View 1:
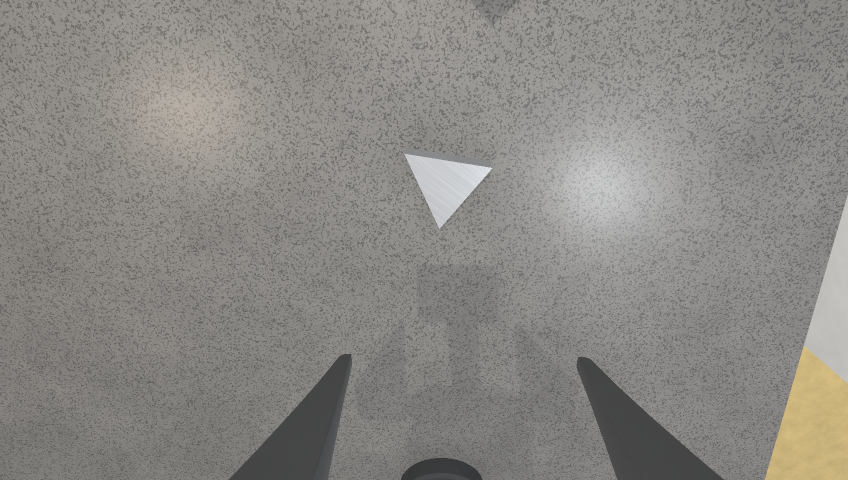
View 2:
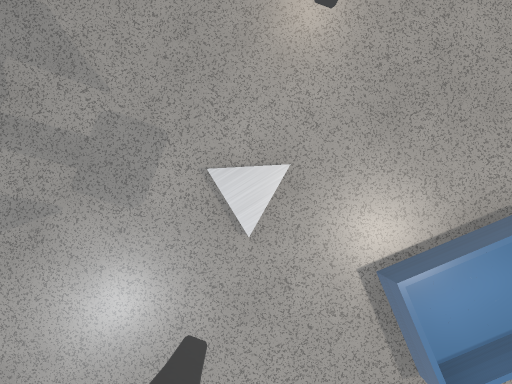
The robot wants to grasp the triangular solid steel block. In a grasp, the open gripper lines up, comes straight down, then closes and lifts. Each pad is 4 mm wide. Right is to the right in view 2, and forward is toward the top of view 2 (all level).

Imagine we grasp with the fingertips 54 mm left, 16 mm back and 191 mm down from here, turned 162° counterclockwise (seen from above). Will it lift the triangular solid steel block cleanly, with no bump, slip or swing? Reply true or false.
false
